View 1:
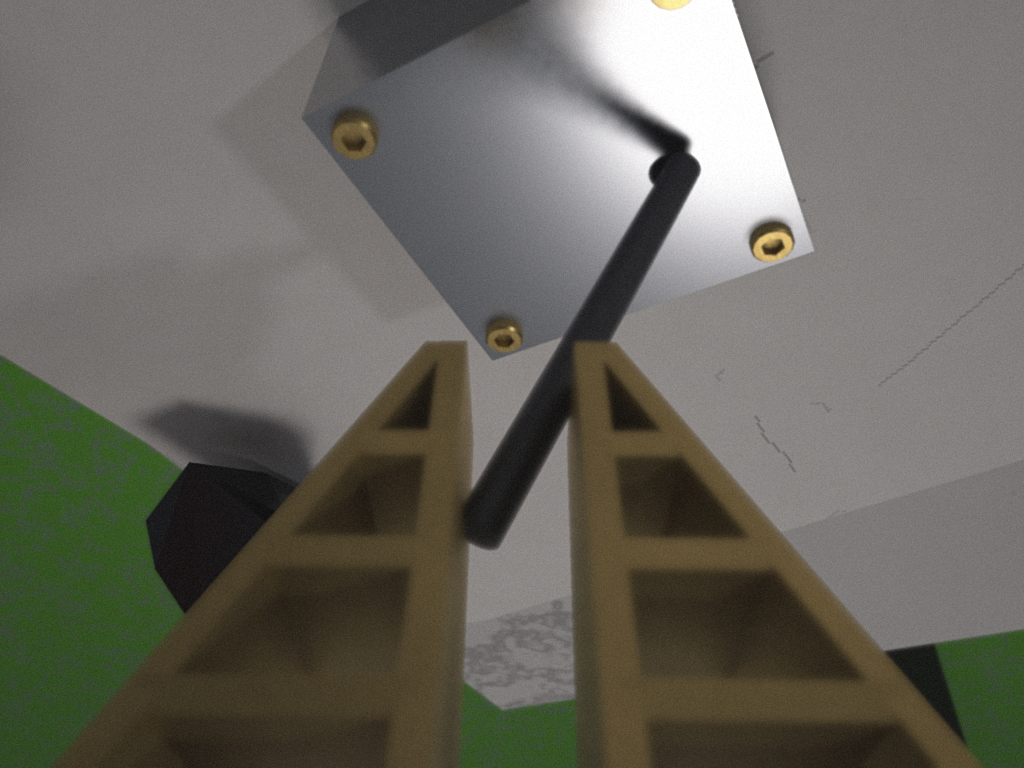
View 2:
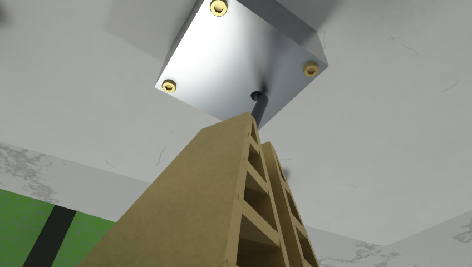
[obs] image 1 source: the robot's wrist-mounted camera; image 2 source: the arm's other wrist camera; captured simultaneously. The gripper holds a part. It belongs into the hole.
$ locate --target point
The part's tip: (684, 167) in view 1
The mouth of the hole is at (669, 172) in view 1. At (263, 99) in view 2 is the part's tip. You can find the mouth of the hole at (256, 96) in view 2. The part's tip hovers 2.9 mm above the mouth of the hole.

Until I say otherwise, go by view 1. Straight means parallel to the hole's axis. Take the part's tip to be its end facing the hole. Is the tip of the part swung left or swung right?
It's swung right.

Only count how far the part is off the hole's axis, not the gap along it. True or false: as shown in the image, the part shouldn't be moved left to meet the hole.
False

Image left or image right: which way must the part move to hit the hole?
Image left

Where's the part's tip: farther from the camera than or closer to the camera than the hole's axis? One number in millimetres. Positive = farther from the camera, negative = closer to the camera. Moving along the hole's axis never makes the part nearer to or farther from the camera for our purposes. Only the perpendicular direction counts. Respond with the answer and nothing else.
-2

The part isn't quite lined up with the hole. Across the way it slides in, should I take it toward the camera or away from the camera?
away
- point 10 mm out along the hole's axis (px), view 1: (676, 213)
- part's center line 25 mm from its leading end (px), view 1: (623, 274)
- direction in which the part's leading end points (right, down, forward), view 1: [0.43, -0.68, 0.59]
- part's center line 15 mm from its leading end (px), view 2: (258, 111)
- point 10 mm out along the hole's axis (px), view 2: (257, 109)
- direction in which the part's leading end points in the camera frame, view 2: [0.23, -0.43, 0.87]
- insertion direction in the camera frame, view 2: [0.03, -0.73, 0.68]
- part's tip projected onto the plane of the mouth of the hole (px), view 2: (263, 96)
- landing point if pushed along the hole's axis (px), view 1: (682, 156)

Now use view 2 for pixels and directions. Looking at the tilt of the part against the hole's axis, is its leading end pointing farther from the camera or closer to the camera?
farther

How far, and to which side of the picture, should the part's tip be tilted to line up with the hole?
9° to the left
